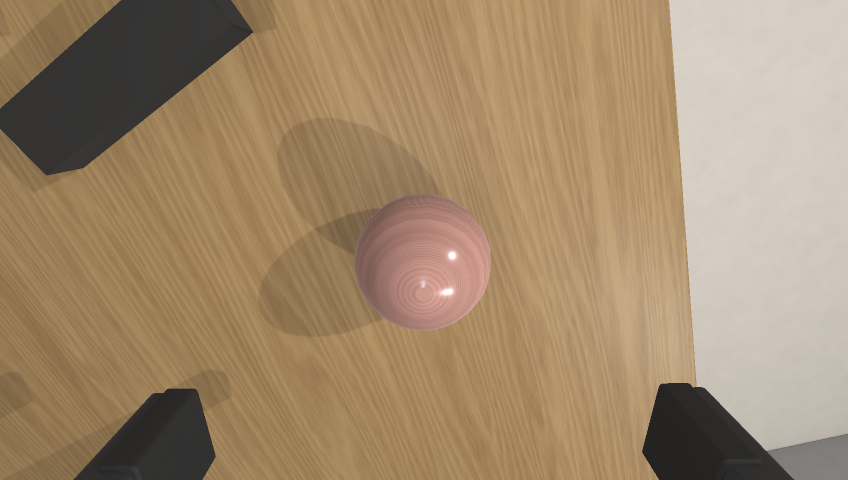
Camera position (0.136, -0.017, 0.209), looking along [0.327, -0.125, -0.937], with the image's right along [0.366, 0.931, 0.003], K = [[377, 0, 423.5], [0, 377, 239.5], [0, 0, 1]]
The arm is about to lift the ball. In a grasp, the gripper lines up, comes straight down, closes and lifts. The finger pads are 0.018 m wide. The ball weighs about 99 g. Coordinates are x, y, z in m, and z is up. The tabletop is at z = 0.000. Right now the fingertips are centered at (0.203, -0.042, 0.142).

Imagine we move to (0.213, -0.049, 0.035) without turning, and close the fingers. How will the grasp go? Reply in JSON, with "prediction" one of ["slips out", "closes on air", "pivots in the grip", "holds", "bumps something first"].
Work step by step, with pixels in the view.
Open fingertips: (320, 273) and (521, 271)
Their height above the table: 0.035 m
Way in: clear.
The fingers overlap it by 0.033 m from their tips.
Width at the pads: 0.067 m
Once gripped, the pads press on it about 5° from head-on.
Weight: about 99 g
Center of mass: (422, 261), 0.006 m horizontally from the middle of where it's gripped
The pads can hold that.
Answer: {"prediction": "holds"}

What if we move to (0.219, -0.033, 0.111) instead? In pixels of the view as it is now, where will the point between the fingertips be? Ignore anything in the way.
(470, 373)

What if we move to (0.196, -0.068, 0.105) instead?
(345, 339)

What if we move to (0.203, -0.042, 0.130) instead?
(427, 386)
